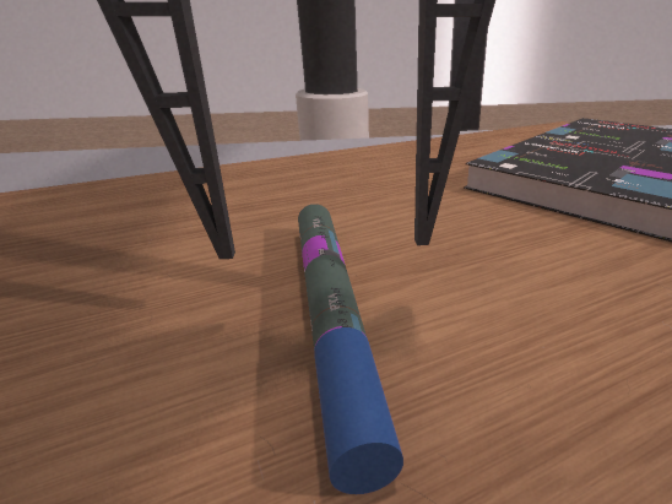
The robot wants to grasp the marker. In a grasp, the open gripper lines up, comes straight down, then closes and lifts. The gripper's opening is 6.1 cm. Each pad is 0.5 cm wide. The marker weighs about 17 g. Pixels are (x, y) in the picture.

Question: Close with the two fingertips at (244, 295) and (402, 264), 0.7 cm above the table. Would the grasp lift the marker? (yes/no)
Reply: yes
